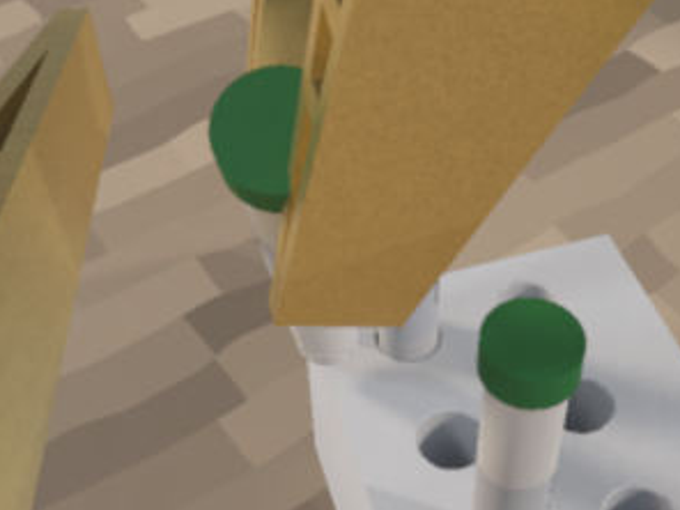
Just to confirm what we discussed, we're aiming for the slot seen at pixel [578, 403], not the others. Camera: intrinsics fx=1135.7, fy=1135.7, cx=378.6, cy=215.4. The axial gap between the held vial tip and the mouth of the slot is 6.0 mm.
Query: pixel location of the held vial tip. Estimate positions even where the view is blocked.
(327, 336)

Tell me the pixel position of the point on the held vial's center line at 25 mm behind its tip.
(319, 303)

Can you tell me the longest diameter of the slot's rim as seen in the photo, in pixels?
69 px

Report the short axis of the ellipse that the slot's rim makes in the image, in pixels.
55 px

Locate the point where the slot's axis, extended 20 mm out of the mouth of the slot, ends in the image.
(593, 328)

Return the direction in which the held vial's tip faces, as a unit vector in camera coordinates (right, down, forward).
[0.00, 0.30, 0.95]

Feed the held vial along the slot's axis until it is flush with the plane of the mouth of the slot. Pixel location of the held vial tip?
(328, 358)

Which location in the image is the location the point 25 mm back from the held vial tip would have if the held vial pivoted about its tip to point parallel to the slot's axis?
(320, 234)

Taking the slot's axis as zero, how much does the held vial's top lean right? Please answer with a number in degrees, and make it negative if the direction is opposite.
3

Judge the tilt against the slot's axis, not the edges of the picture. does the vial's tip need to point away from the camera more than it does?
no

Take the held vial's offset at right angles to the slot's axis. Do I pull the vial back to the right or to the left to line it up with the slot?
right

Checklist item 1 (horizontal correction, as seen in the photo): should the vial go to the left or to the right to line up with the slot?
Right

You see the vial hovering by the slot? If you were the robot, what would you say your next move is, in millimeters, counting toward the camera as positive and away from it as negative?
+6 mm

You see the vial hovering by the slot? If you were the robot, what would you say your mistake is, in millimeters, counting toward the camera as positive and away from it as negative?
-6 mm
